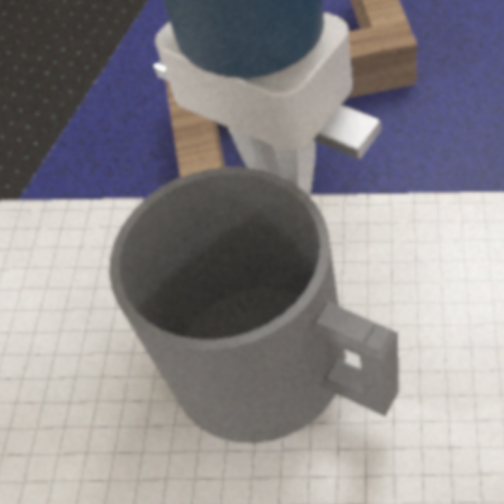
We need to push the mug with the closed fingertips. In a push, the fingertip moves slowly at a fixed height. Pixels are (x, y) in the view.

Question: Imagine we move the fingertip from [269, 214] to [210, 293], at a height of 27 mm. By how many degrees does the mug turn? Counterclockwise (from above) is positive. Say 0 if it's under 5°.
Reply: 24
